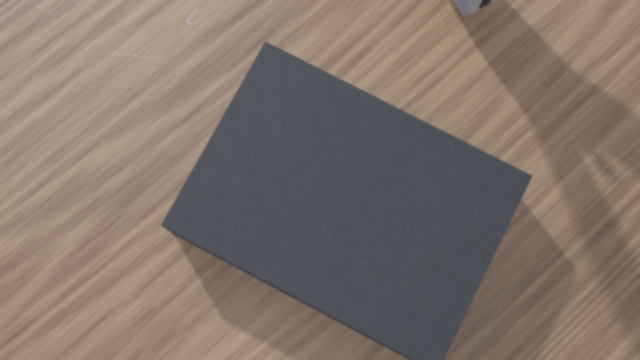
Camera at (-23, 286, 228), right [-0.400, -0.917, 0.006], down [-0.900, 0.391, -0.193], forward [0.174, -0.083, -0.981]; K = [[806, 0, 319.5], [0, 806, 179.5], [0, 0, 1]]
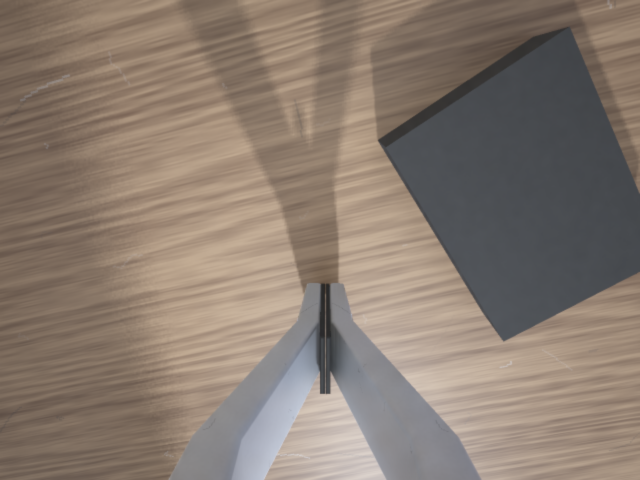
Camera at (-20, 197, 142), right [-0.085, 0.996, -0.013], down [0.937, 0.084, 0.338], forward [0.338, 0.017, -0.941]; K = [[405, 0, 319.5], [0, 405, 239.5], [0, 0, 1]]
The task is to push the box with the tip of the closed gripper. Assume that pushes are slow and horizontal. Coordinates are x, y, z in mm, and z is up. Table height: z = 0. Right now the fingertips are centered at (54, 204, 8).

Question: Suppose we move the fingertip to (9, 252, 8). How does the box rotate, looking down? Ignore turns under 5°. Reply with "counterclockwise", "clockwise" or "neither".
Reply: clockwise

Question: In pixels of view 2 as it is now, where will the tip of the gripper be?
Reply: (480, 200)

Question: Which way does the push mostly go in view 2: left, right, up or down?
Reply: right

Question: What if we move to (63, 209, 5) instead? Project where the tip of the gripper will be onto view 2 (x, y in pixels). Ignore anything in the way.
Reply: (337, 324)
